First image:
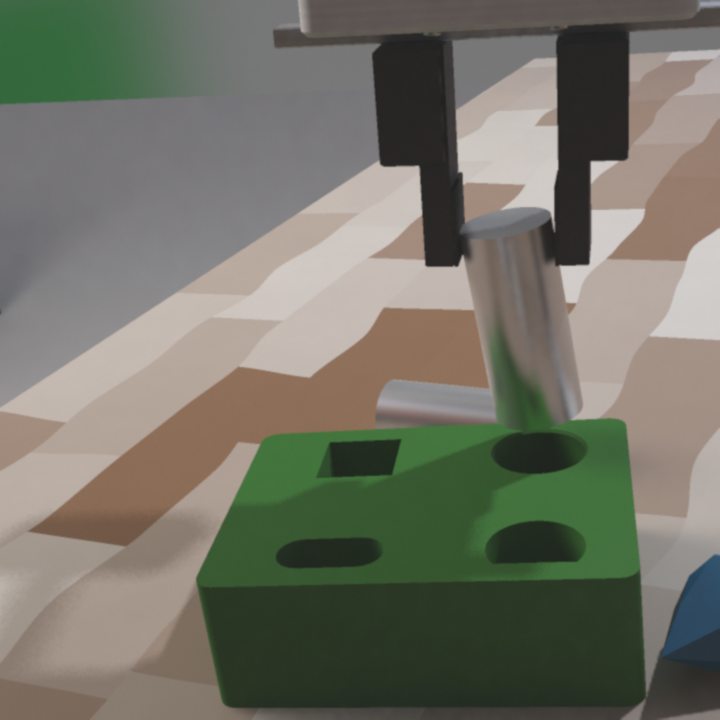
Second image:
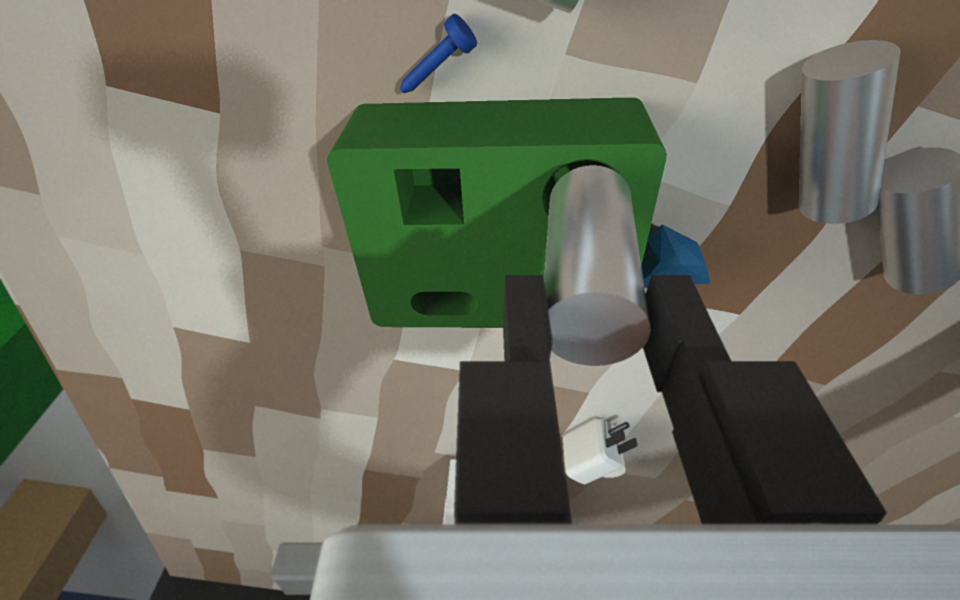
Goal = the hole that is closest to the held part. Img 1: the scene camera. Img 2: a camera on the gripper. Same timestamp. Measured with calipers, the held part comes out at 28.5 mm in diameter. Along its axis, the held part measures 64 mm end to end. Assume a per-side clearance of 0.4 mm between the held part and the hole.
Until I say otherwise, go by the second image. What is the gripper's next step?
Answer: Swing the held part's tail end 5.1° right, pivoting on its tip. Move the held part 2 mm left and 5 mm away from the camera. Then guide it straight in.

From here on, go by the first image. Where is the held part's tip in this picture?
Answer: (539, 409)

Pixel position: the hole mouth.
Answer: (539, 450)

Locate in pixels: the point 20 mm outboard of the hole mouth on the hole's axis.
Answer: (534, 394)

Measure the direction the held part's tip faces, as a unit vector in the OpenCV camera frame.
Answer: [0.22, 0.90, 0.37]

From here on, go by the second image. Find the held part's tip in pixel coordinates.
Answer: (589, 201)

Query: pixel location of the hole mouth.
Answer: (582, 196)

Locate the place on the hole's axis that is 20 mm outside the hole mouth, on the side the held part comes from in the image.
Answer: (588, 226)

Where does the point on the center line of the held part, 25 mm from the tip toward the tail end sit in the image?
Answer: (591, 243)

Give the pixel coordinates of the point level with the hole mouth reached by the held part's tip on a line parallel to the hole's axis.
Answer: (586, 184)

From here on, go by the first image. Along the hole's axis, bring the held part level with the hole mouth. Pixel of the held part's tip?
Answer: (541, 443)

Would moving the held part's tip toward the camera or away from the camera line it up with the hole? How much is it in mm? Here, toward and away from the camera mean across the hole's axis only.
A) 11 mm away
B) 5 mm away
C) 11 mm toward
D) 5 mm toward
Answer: D

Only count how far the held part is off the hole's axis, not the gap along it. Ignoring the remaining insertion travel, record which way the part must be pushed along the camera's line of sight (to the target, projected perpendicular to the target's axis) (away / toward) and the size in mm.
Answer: Toward, 5 mm
